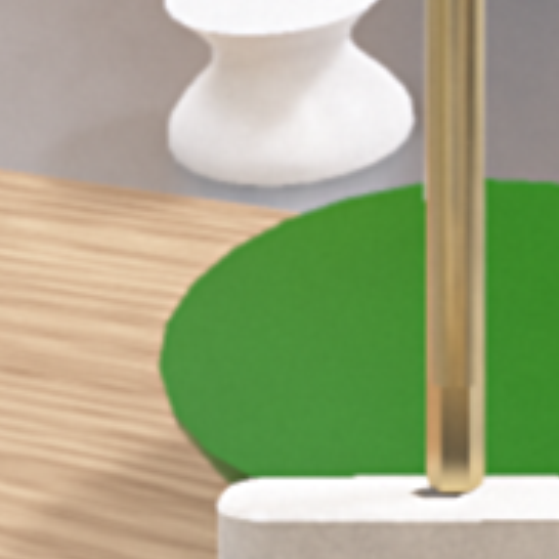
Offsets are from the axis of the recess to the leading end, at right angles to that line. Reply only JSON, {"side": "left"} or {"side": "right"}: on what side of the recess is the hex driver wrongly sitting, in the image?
{"side": "right"}
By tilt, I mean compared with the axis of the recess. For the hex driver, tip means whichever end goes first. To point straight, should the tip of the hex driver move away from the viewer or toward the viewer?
toward
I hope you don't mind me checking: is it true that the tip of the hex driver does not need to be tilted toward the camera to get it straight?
No
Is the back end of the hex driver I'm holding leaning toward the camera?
Yes.
